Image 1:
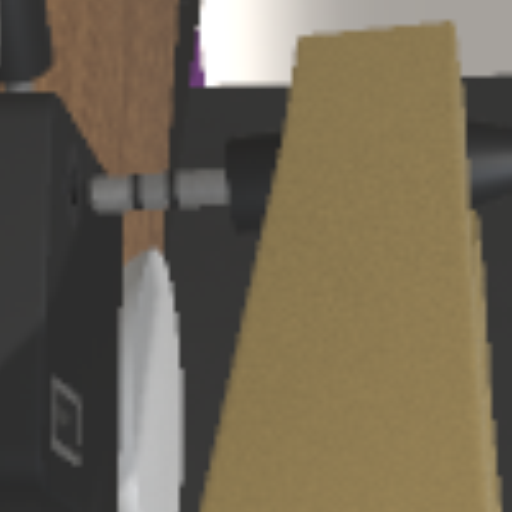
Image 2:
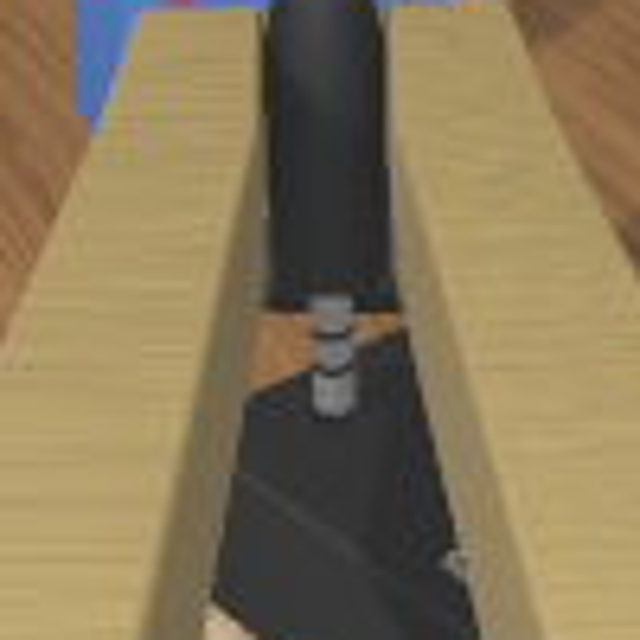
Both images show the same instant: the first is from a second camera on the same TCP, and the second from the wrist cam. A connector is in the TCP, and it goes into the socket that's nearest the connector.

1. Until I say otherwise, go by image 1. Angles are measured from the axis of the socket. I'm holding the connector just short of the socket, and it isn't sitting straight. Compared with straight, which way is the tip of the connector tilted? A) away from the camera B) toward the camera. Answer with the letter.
A
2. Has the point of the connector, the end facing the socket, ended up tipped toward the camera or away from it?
Away from it
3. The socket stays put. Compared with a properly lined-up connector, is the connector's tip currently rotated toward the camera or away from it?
The tip is rotated 2° away from the camera.
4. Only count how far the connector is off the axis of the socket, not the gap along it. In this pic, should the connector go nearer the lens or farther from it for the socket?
Farther
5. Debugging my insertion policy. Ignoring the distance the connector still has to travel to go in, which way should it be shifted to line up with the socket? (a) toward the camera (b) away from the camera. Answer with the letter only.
b
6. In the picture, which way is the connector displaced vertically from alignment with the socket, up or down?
Down
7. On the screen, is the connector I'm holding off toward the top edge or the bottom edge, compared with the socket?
bottom
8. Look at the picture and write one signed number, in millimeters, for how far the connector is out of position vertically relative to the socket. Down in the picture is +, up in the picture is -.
+1 mm
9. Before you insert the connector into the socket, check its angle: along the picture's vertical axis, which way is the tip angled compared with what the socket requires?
Down
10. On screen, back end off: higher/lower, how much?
Higher, 3°
